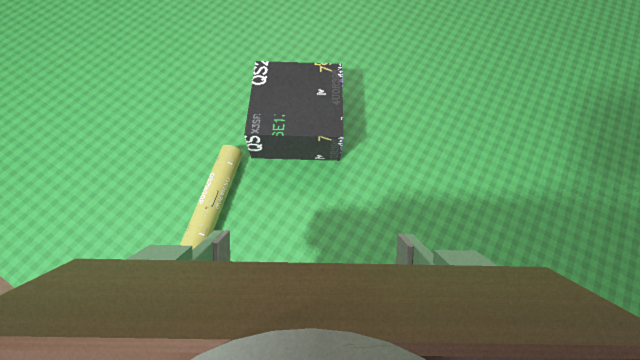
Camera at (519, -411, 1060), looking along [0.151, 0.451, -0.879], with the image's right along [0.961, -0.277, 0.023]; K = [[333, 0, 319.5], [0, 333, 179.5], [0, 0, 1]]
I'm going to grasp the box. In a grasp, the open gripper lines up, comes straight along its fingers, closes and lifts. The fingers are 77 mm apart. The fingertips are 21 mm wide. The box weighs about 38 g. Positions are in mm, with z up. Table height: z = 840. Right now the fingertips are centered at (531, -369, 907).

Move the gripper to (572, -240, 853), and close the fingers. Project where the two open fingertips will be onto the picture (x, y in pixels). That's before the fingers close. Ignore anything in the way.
(270, 104) and (366, 106)

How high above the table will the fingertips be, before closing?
13 mm

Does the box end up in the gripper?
No

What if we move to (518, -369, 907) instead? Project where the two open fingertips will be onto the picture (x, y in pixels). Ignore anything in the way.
(200, 260) and (368, 263)

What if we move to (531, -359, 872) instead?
(240, 253) and (375, 255)

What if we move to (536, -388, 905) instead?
(247, 291) and (420, 294)

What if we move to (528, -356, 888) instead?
(228, 241) and (373, 243)

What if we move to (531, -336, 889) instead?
(228, 205) and (366, 207)

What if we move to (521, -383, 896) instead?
(217, 293) and (381, 295)

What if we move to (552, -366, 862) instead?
(281, 258) and (409, 261)

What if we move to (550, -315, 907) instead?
(249, 149) and (390, 152)
